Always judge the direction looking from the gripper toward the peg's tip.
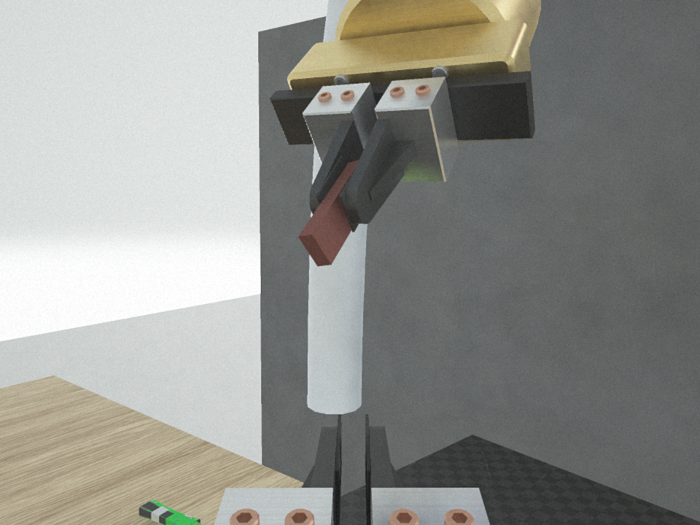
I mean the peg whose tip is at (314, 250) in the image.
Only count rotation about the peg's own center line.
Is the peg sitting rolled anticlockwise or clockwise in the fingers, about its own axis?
Clockwise
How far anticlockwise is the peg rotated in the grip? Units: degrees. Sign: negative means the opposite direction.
-13
